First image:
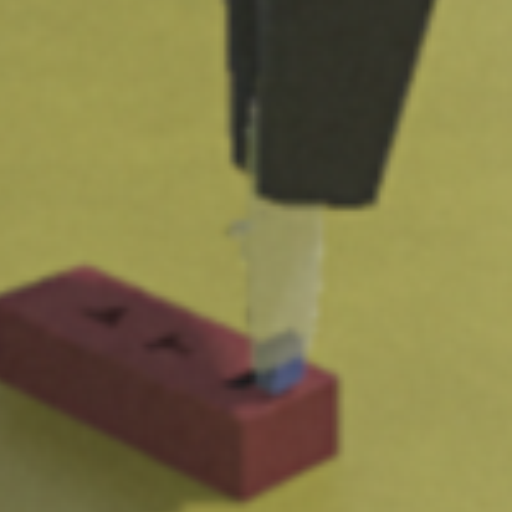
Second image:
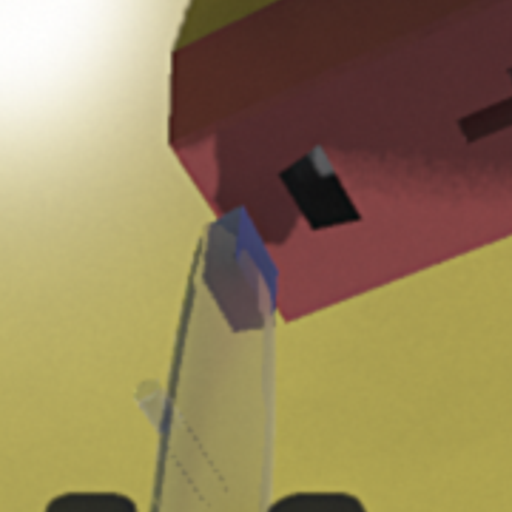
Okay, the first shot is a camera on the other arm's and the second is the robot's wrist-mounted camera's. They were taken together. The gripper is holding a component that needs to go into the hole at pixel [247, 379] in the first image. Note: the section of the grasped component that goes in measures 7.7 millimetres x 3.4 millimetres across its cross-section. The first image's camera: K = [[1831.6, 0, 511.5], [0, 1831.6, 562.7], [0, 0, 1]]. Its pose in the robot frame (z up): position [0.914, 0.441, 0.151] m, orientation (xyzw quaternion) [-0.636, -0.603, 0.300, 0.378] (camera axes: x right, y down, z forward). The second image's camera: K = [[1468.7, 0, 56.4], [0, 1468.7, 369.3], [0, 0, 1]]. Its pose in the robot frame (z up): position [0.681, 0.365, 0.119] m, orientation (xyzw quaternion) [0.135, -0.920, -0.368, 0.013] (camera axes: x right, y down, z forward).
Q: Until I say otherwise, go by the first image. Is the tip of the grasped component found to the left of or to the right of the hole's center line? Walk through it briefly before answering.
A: Tip at (281, 382), hole at (247, 379)
Gap along the axis ≈ 2.0 mm
Pushed straight in, it lands at (281, 394)
Its miss has a component of 34.4 px to the right
Scale that way ≈ 6.3 px/mm
Offset = 34.4 / 6.3 = 5.5 mm
Answer: right
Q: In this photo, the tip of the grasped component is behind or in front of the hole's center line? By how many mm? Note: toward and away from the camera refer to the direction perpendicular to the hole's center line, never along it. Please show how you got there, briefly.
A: The first image: tip at (281, 382), hole at (247, 379)
The second image: tip at (242, 242), hole at (318, 193)
Let g be the gap along the axis, d the offset away from the first image's camera, and s the offset to the right in the first image
s ≈ 5.5 mm
In the first image it looks -0.5 mm out along the axis: 0.89 g + 0.45 d = -0.5
In the second image it looks -6.8 mm across the axis (right is positive): 0.91 d - 0.42 s = -6.8
Solving: g = 1.9 mm, d = -4.9 mm
Answer: 4.9 mm in front
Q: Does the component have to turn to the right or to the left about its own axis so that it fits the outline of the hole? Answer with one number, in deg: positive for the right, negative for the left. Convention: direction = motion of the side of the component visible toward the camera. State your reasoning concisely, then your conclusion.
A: Across its tip, its midline runs from (264, 391) to (298, 374)
Matched to the hole, that would run from (265, 391) to (298, 374)
So it's rolled about 2° to the left
Answer: 2
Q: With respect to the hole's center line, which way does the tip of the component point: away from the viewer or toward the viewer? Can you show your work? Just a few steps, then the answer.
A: Tip at (281, 382)
30 mm back along its center line: (284, 211)
If it were straight, that would be at (283, 203)
The difference has a component of 6.5 px toward the viewer
At about 2.52 px/mm, that's 6.5 / 2.52 = 2.6 mm
Its rear end leans asin(2.6 / 30) = 5° that way, so its tip points away from the viewer
Answer: away
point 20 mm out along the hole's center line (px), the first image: (246, 264)
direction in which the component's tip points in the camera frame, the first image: [-0.09, 0.79, 0.60]
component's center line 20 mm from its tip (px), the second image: (225, 399)
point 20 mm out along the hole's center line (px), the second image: (333, 350)
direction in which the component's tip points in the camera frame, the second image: [0.16, -0.66, 0.73]
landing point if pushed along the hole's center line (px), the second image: (242, 228)
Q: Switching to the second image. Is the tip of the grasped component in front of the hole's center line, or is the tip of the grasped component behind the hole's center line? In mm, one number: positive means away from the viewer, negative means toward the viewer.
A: 3.2
